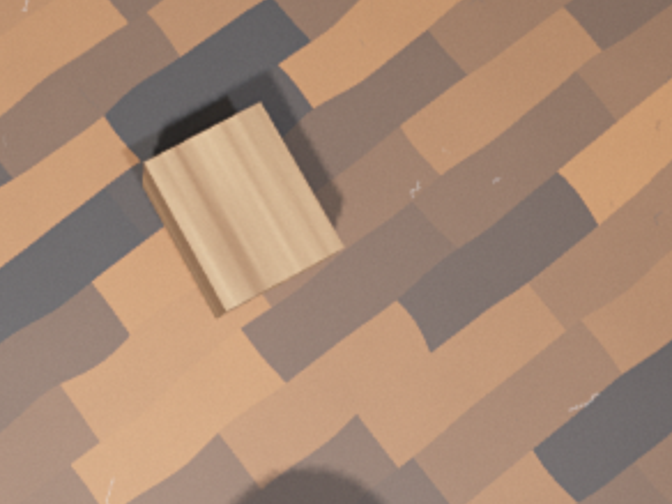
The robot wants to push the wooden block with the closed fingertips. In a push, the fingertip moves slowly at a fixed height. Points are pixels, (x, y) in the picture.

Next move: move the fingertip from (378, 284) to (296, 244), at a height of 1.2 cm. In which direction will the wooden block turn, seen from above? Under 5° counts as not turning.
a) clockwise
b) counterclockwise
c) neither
c
